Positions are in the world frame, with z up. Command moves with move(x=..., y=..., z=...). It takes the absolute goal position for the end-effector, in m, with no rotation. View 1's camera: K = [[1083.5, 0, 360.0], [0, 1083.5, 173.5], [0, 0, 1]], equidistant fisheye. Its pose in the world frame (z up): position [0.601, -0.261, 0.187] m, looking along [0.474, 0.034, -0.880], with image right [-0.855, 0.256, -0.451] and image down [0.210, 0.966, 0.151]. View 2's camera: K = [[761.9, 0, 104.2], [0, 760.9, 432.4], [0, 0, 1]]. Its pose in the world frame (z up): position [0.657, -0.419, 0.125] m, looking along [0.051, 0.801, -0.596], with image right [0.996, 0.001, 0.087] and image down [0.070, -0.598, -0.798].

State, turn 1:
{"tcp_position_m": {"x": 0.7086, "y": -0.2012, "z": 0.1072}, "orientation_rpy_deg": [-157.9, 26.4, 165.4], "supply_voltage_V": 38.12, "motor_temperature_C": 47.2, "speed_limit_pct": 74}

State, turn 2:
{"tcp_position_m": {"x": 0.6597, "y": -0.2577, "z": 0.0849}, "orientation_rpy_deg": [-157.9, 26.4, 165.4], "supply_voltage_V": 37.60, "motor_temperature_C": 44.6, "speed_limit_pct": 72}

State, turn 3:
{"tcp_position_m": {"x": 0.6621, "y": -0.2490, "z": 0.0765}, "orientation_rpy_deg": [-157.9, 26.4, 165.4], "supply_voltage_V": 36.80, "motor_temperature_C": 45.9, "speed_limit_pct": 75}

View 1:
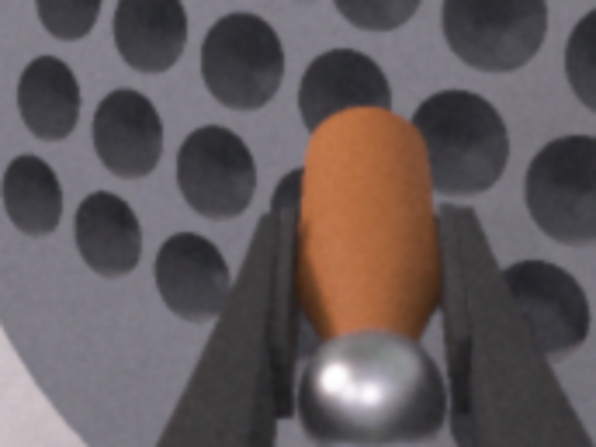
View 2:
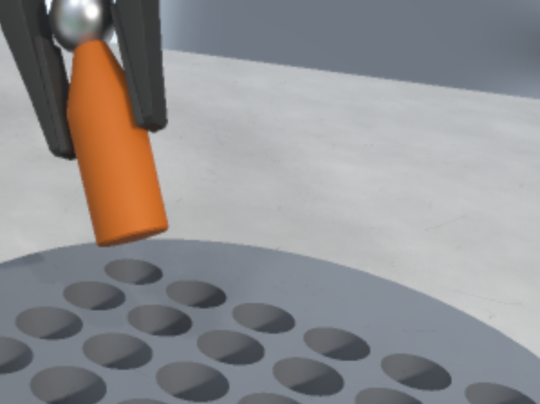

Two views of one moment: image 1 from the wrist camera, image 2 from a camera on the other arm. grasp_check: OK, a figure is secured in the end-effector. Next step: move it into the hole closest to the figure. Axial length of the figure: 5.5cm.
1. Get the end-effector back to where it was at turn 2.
move(x=0.6597, y=-0.2577, z=0.0849)
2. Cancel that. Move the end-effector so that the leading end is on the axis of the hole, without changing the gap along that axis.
move(x=0.6616, y=-0.2471, z=0.0765)
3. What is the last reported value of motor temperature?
45.9 C
